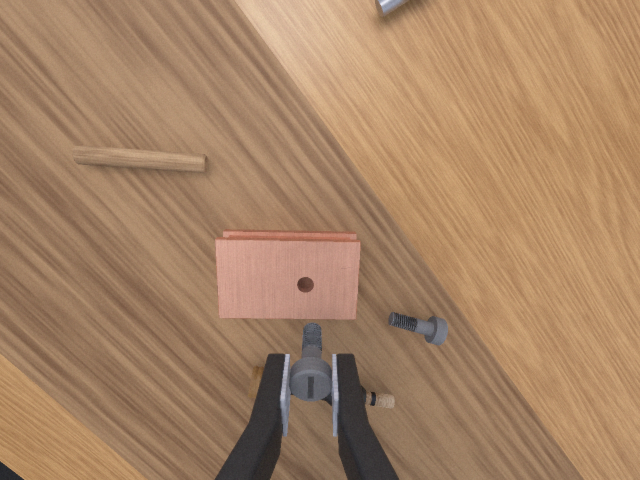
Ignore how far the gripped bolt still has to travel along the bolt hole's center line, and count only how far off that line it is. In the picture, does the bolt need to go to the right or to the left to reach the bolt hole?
It needs to go to the left.
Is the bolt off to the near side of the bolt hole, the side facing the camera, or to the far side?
far
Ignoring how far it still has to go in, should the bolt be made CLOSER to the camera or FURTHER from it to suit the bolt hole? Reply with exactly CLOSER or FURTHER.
CLOSER
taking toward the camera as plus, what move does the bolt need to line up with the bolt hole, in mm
+8.2 mm
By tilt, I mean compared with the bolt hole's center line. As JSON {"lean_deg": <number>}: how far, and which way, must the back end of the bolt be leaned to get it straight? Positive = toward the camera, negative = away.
{"lean_deg": 10}
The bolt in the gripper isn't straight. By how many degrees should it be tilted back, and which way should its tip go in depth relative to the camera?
10°, tip away from the camera
